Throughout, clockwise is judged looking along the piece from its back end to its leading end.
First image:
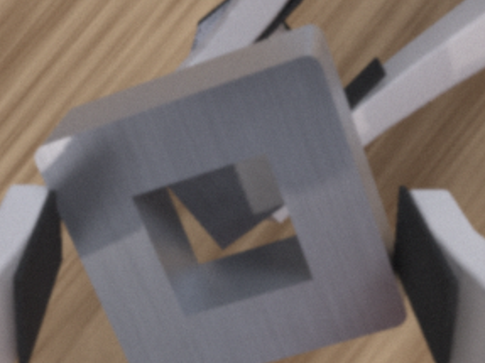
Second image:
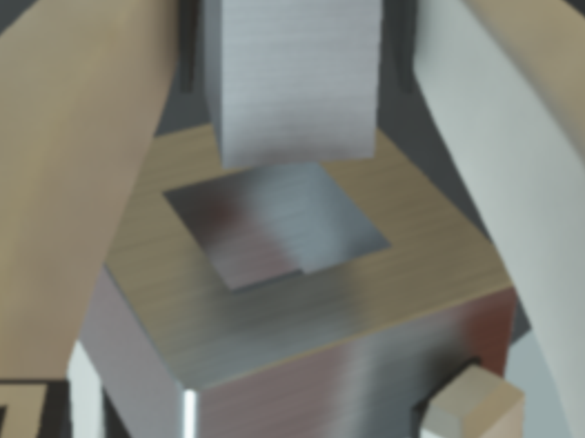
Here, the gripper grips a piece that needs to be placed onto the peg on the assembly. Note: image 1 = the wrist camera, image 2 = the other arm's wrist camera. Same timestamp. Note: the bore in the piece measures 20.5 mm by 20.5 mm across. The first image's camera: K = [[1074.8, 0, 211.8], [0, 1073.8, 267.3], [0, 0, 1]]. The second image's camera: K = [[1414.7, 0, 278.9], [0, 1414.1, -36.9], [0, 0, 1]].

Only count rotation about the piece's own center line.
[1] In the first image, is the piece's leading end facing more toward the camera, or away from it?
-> away
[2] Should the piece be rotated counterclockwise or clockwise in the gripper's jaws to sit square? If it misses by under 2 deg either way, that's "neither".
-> clockwise
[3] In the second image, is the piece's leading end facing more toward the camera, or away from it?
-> toward
